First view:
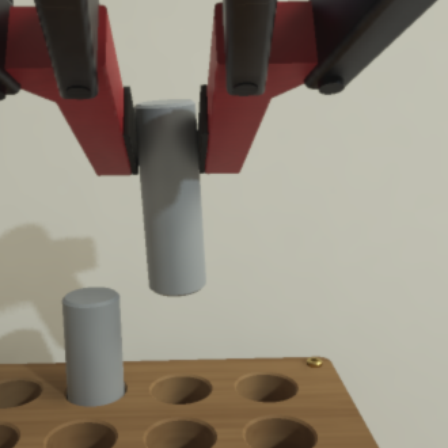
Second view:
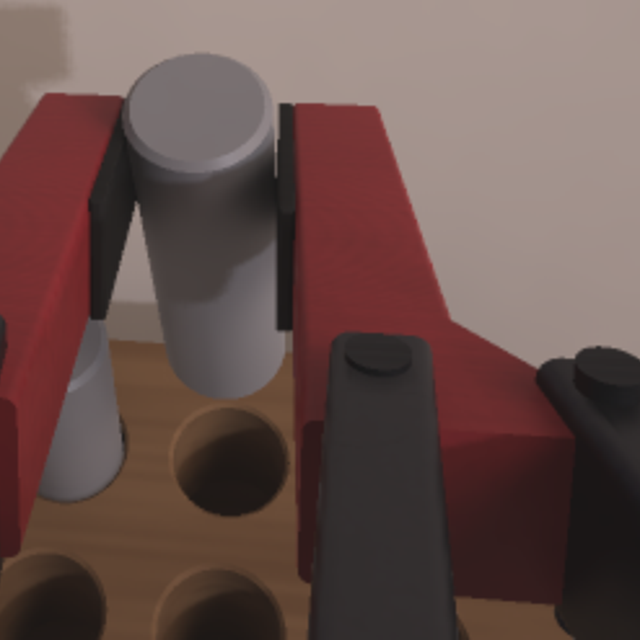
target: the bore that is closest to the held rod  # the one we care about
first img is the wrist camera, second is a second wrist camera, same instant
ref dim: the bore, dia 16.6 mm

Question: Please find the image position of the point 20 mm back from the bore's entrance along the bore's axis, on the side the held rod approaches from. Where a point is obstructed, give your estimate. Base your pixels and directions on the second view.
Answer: (226, 383)
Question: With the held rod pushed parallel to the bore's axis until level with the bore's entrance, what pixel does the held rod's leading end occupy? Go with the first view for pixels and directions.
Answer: (181, 388)
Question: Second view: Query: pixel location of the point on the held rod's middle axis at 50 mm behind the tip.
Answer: (196, 107)
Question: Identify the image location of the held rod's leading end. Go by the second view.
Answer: (225, 344)
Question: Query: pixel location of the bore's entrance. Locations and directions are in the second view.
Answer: (228, 458)
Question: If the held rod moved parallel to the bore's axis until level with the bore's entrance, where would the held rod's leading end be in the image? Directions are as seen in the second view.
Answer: (229, 458)
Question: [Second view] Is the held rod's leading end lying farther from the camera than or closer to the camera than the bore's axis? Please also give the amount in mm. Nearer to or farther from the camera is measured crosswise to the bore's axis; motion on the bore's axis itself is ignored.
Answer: Closer, 0.1 mm
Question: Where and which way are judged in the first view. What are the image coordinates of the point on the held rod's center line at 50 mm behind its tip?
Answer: (164, 103)
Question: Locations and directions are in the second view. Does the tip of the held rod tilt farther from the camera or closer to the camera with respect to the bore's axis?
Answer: Farther
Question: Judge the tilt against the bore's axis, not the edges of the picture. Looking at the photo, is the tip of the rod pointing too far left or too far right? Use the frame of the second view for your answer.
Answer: It's pointing too far right.
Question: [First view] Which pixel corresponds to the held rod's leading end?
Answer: (177, 285)
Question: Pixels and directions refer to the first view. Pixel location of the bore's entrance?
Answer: (180, 388)
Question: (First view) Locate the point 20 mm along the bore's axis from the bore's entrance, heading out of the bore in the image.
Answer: (178, 319)
